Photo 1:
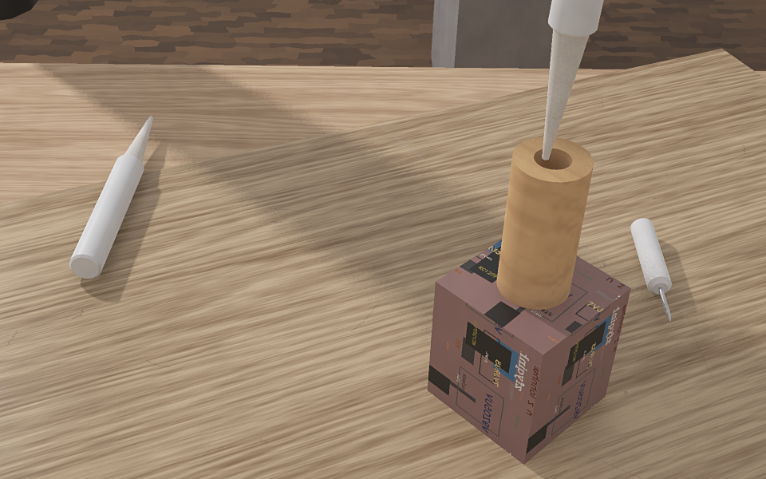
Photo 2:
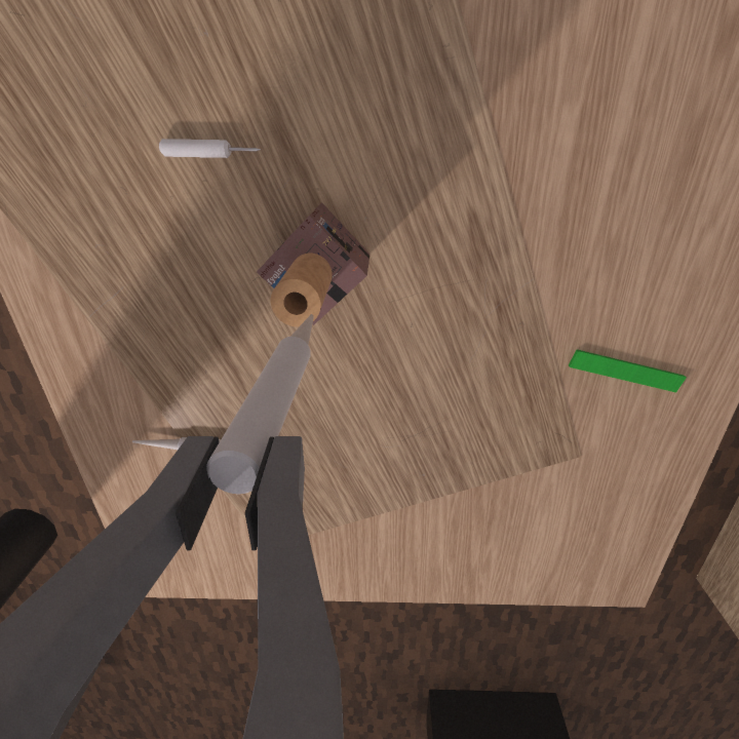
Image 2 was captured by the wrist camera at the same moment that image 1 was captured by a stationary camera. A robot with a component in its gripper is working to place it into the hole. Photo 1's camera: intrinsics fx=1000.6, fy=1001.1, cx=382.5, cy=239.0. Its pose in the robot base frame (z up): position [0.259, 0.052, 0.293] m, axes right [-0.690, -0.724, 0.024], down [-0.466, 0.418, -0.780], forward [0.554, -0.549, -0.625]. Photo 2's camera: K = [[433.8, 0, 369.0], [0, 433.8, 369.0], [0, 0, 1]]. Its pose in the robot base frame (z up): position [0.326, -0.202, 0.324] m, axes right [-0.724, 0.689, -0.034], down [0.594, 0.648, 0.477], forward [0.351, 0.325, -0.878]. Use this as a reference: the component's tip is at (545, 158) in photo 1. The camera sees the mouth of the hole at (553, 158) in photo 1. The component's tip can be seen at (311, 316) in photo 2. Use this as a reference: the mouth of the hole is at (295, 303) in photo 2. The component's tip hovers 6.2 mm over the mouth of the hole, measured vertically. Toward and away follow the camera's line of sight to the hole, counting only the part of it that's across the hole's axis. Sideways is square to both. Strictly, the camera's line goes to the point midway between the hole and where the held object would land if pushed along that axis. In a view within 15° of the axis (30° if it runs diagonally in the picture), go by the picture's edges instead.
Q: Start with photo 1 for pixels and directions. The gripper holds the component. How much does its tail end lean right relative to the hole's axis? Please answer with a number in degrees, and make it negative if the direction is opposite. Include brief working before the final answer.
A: Leading end at (545, 158)
50 mm back along its center line: (575, 10)
If it were straight, that would be at (567, 10)
The difference has a component of 7.7 px right
At about 3.59 px/mm, that's 7.7 / 3.59 = 2.1 mm
Its tail end leans asin(2.1 / 50) = 2° that way, so its leading end points left
Final answer: +2
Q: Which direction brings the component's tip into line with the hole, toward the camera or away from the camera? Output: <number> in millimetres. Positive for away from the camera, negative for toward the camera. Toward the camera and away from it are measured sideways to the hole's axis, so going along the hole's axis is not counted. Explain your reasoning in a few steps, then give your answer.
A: Photo 1: leading end at (545, 158), hole at (553, 158)
Photo 2: leading end at (311, 316), hole at (295, 303)
Let g be the gap along the axis, d the offset away from photo 1's camera, and s the offset to the right in photo 1
s ≈ -2.4 mm
In photo 1 it looks -0.2 mm out along the axis: 0.84 g + 0.55 d = -0.2
In photo 2 it looks 10.0 mm across the axis (right is positive): -0.95 d - 0.31 s = 10.0
Solving: g = 6.1 mm, d = -9.7 mm
Final answer: +9.7
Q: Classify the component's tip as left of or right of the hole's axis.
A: Left
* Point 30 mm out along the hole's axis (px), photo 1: (565, 77)
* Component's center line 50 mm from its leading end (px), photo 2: (291, 356)
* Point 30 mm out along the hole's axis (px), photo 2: (283, 326)
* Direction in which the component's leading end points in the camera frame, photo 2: [0.04, -0.44, 0.90]
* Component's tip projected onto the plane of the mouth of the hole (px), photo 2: (313, 311)
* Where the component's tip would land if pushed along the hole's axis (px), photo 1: (543, 174)
